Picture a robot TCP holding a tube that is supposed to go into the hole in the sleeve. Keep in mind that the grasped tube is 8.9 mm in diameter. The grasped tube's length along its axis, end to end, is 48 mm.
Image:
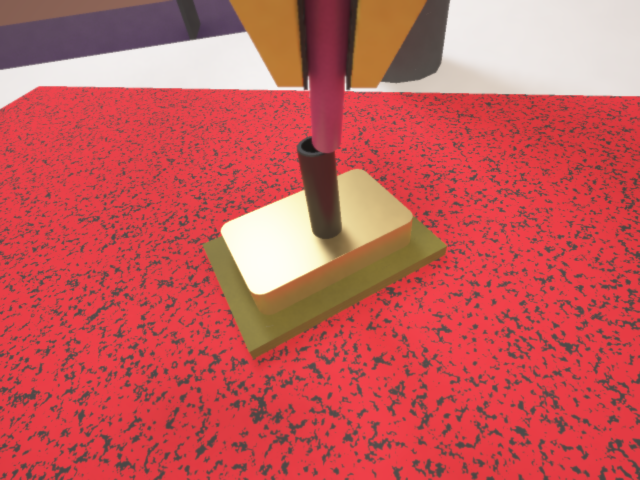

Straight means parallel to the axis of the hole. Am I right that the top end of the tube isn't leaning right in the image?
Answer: No
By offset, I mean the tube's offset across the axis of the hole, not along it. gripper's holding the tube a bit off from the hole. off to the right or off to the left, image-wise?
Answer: to the right
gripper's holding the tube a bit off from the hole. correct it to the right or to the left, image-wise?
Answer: to the left
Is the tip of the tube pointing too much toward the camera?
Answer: No
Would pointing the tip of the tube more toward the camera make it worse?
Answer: No
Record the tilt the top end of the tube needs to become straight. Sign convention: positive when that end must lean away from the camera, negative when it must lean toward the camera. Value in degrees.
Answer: 23°
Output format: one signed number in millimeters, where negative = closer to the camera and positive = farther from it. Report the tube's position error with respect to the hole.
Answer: -5
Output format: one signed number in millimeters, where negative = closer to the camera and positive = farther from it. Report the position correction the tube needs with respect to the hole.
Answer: 5
